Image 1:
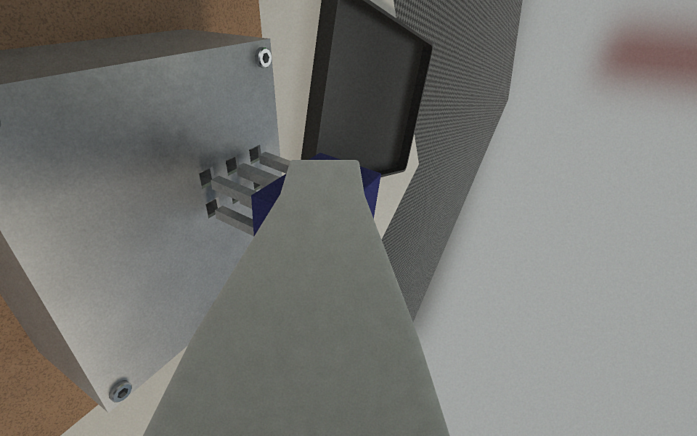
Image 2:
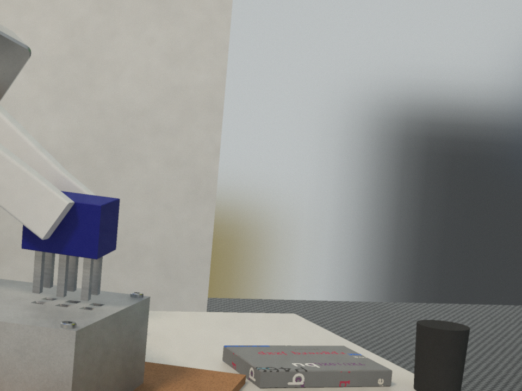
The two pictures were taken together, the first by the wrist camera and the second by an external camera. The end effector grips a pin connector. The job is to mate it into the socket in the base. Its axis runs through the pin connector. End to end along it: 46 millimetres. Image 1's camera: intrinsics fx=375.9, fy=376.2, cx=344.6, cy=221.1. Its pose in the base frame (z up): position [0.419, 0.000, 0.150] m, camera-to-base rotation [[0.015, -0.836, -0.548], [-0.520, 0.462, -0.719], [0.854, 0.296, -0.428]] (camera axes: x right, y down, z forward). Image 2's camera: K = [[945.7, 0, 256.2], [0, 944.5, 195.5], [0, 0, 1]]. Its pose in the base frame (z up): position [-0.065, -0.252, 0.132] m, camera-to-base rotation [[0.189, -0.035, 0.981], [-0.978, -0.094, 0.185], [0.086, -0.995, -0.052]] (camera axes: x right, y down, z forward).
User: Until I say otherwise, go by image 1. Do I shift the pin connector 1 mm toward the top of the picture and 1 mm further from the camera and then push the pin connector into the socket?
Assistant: No. Tilt the pin connector's back end 3° toward the top of the picture and 4° nearer to the camera, pivoting on its tip. Then make that move, and guide it straight in.
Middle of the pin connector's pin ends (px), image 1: (241, 183)
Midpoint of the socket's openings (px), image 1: (235, 180)
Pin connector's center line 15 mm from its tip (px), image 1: (274, 197)
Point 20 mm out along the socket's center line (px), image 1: (276, 194)
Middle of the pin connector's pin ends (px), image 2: (66, 293)
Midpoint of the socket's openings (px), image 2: (68, 303)
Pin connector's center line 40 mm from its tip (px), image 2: (72, 210)
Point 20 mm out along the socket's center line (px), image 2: (71, 261)
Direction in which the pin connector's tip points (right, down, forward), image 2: [-0.10, 0.98, 0.14]
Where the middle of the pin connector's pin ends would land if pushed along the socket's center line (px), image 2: (65, 303)
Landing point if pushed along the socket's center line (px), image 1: (232, 180)

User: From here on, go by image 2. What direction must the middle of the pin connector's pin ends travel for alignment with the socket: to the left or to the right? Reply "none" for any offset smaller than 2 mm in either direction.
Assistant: none

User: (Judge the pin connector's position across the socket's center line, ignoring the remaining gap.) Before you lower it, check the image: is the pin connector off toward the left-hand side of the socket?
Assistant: Yes
